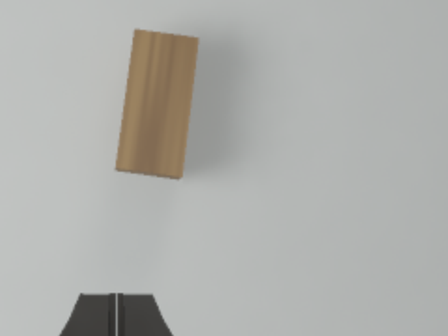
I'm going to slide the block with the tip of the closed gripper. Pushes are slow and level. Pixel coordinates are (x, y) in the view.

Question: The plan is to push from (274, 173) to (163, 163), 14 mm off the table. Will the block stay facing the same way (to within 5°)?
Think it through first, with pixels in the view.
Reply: In the view, it goes mostly left.
The center of mass is at (156, 105).
The push's line passes below the center of mass.
Pushing left, below the center of mass, turns it clockwise.
Answer: No
